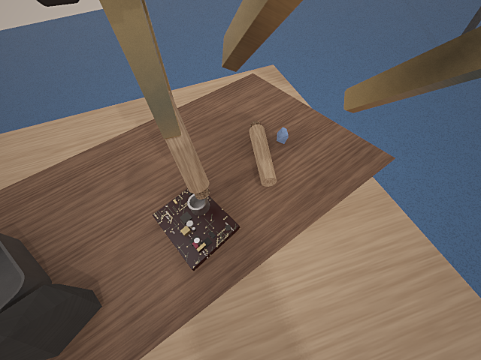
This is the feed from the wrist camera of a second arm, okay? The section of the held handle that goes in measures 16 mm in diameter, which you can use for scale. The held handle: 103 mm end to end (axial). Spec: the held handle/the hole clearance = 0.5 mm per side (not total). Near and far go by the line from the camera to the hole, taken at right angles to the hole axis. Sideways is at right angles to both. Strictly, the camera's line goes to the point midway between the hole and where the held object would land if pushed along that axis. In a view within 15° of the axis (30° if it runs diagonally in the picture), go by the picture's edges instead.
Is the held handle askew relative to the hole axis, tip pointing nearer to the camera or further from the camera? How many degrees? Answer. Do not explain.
nearer, 15 deg
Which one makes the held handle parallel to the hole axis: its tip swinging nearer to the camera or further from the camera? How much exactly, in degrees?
further, 15 deg
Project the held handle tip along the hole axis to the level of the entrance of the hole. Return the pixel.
[204, 197]
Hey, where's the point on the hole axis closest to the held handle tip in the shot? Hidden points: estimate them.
[195, 198]
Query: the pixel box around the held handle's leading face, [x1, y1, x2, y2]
[196, 189, 209, 199]
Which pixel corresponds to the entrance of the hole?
[197, 201]
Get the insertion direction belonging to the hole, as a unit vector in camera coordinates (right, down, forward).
[0.10, 0.58, 0.81]
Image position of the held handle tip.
[202, 194]
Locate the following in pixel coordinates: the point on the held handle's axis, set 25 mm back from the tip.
[194, 176]
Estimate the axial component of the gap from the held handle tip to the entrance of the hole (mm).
6.5 mm
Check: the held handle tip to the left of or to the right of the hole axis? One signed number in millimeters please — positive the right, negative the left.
8.3
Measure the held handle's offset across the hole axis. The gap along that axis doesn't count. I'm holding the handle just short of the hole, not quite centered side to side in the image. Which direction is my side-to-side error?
Rightward.
